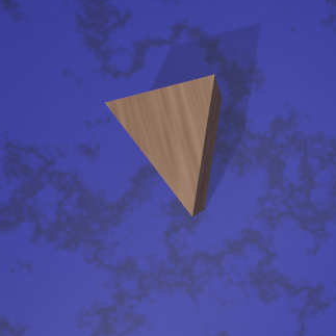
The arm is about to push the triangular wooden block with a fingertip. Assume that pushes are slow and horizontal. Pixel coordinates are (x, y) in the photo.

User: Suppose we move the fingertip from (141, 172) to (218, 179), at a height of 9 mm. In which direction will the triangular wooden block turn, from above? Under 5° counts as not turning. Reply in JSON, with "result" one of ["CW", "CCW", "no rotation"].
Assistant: {"result": "CCW"}

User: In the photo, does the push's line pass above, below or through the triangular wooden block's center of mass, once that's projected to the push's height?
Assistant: Below it

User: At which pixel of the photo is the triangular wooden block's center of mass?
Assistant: (180, 137)

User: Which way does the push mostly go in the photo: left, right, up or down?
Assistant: right
